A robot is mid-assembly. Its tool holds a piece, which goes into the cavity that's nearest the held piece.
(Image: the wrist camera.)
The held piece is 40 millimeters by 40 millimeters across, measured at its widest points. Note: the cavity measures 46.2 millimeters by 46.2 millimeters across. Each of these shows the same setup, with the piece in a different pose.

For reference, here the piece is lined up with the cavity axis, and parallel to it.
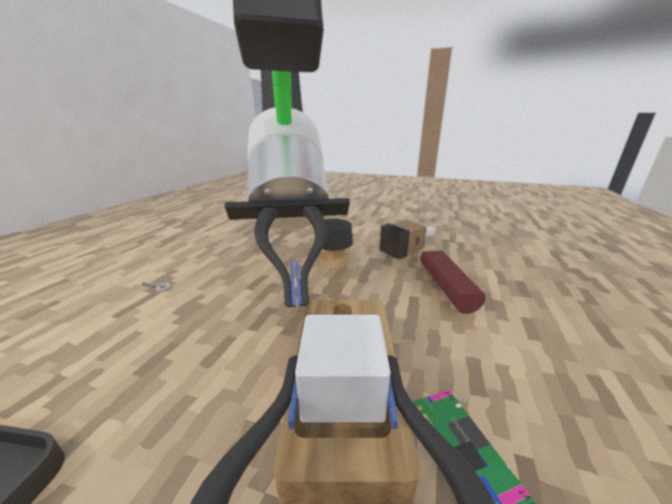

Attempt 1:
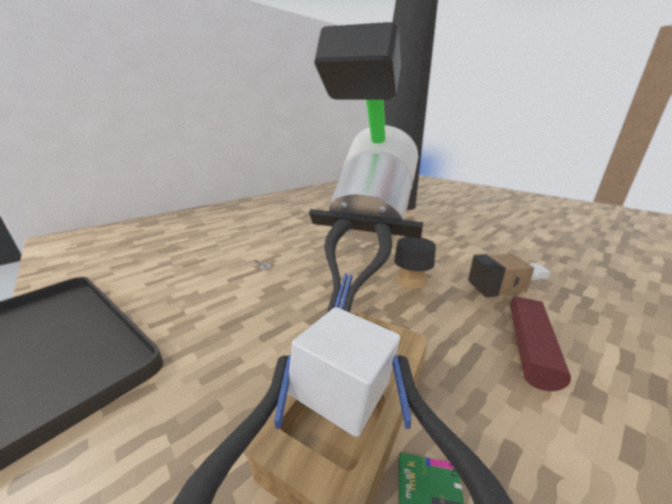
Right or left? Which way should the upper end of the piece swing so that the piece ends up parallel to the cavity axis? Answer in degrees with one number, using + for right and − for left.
-8
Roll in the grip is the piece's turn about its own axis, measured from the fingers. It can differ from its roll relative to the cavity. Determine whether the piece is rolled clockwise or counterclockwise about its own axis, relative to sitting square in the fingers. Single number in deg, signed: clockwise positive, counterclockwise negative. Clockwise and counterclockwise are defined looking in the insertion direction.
+29
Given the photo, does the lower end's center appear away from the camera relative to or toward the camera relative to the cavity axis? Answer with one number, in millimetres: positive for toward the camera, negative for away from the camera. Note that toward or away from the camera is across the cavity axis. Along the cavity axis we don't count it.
+2.5
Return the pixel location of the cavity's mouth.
[334, 410]
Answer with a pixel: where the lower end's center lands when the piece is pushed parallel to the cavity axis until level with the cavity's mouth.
[340, 414]
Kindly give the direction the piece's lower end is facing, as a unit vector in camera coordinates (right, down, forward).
[-0.14, 0.93, 0.34]

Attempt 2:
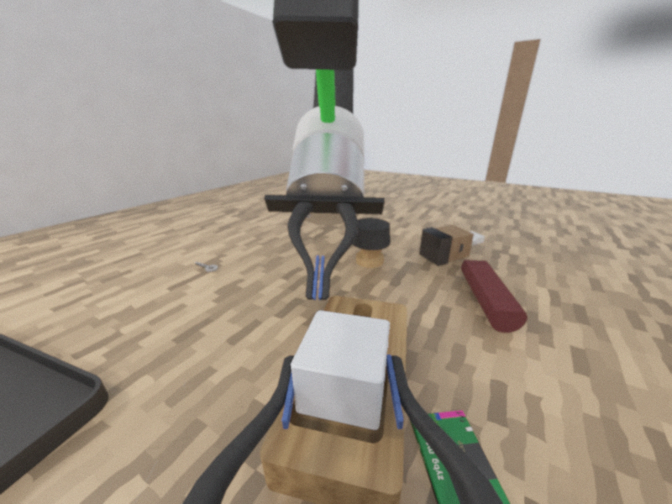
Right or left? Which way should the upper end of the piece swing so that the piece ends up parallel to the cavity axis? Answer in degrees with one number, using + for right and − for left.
0
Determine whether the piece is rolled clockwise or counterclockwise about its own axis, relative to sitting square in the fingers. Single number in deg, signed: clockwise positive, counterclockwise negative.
+13
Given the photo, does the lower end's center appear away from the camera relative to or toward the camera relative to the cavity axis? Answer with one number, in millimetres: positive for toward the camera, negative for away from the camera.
+0.1
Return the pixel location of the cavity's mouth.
[342, 391]
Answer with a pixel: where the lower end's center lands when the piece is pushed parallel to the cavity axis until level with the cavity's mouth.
[344, 391]
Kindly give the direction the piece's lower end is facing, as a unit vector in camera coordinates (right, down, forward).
[0.00, 0.91, 0.42]
